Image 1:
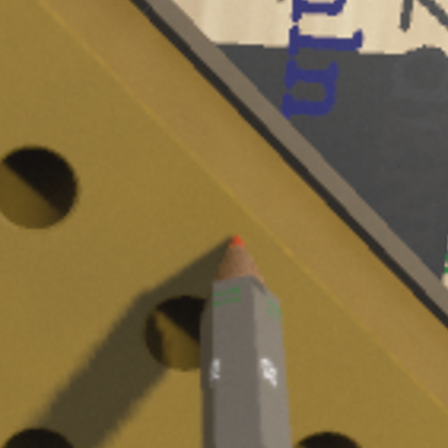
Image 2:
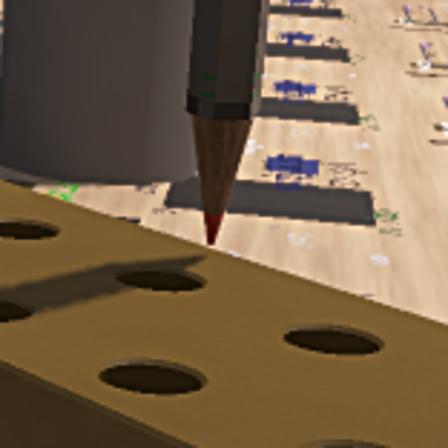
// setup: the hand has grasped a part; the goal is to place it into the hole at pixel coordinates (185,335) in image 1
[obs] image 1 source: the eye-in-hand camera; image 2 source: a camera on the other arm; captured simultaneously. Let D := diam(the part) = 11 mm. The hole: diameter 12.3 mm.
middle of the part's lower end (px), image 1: [236, 239]
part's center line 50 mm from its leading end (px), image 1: [245, 427]
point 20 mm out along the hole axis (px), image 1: [187, 393]
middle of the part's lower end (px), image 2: [210, 243]
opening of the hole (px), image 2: [159, 278]
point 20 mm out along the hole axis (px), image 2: [173, 139]
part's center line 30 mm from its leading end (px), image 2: [228, 47]
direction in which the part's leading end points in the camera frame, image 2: [-0.01, 0.91, 0.41]
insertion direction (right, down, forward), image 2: [-0.05, 0.95, 0.31]
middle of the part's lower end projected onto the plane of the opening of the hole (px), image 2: [209, 255]
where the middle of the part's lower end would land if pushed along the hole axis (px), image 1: [236, 234]
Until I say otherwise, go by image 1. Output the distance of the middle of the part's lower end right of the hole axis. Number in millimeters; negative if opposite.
+8.7
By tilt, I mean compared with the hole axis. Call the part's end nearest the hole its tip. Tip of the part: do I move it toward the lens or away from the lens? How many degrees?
Away from the lens, 6°
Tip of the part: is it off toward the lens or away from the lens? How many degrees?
Toward the lens, 6°
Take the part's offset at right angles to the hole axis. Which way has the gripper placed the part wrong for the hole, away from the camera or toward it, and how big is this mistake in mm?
Toward the camera, 15.2 mm.
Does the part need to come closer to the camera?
No.
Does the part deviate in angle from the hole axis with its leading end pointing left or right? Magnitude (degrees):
right, 2 degrees
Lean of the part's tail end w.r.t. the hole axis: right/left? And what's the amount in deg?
left, 2 degrees
